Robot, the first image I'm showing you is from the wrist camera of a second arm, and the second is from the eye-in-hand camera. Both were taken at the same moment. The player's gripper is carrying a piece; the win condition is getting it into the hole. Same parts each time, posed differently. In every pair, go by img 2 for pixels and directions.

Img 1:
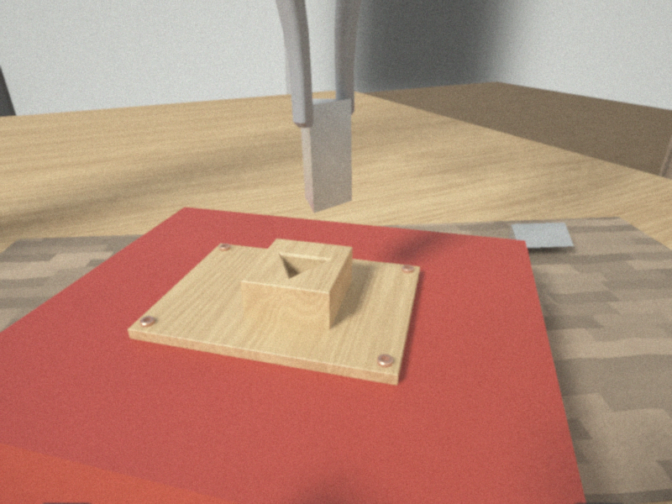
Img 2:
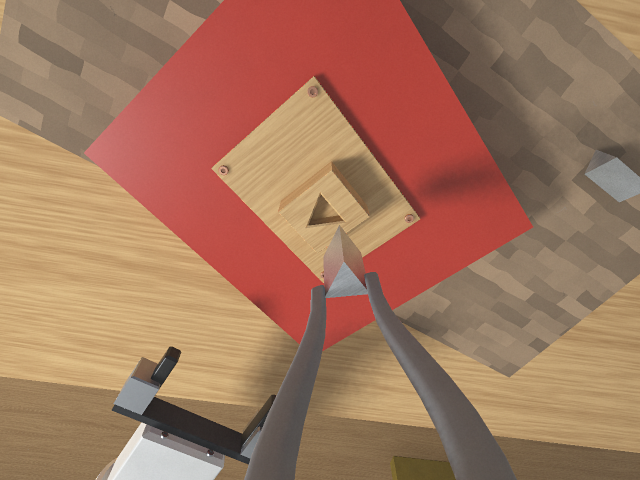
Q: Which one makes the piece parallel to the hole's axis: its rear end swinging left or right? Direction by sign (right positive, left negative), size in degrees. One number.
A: 0
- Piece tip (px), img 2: (341, 244)
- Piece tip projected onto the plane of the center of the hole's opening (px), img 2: (339, 223)

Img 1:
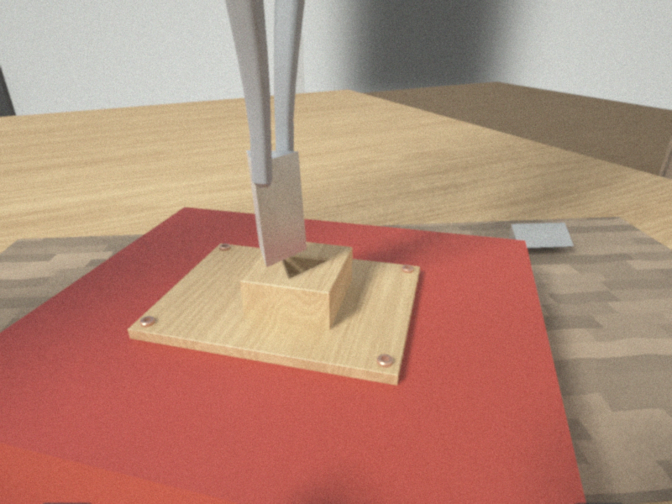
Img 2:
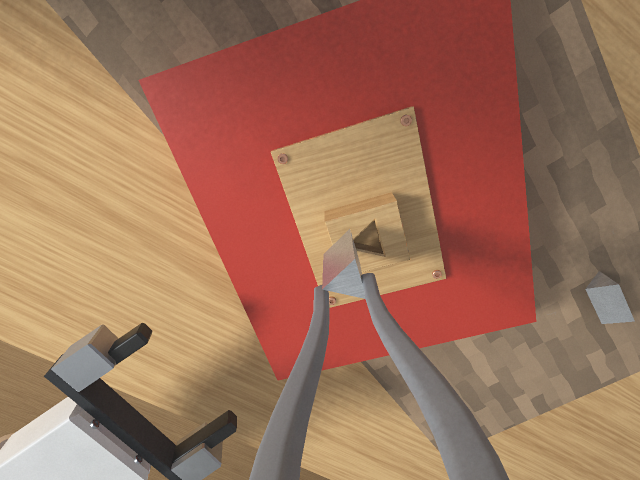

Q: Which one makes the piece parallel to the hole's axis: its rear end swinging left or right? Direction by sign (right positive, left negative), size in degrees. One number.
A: 0
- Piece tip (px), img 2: (344, 248)
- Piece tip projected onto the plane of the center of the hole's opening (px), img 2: (343, 240)
